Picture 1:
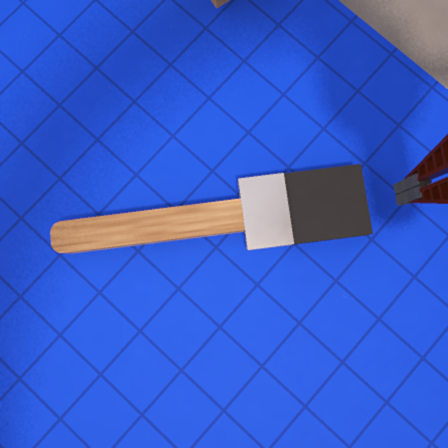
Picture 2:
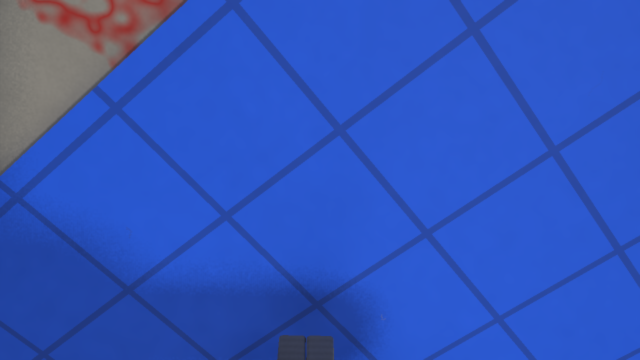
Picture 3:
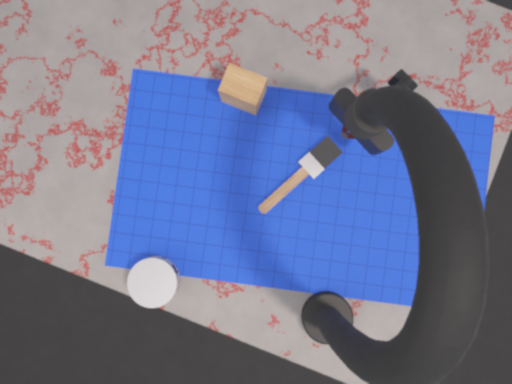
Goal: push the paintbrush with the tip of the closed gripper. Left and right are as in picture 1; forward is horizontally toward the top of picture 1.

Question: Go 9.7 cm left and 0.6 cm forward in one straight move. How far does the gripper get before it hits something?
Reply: About 1.9 cm
